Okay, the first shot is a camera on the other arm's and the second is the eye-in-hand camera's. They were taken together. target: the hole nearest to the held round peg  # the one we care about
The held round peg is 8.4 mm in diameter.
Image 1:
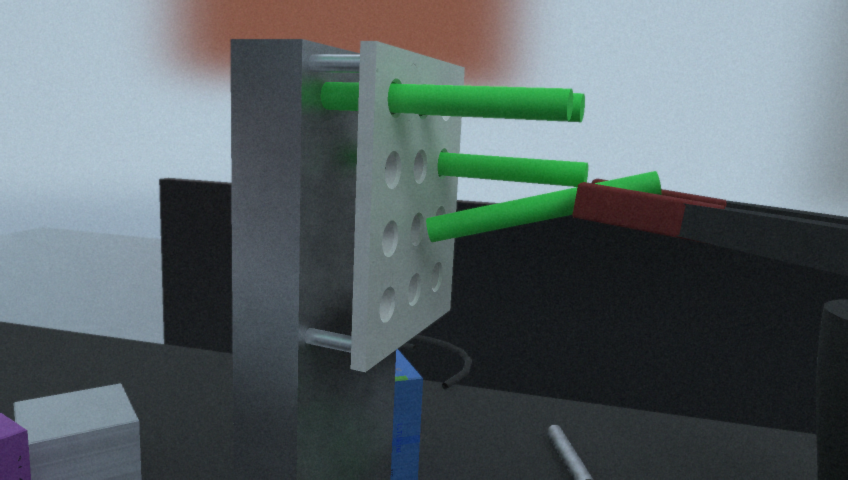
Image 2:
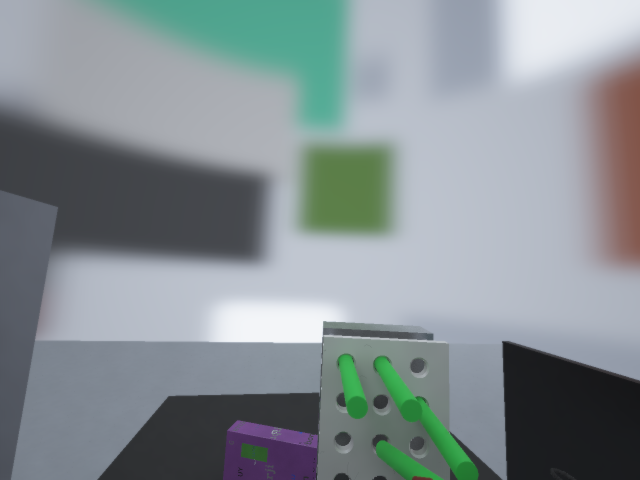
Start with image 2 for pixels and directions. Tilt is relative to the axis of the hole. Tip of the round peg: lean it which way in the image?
Right

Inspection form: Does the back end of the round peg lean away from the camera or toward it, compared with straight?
The back end leans 10° toward the camera.

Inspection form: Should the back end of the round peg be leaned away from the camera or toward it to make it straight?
The back end should be leaned 10° away from the camera.

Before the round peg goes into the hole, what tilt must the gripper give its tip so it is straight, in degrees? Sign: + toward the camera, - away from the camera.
+10°
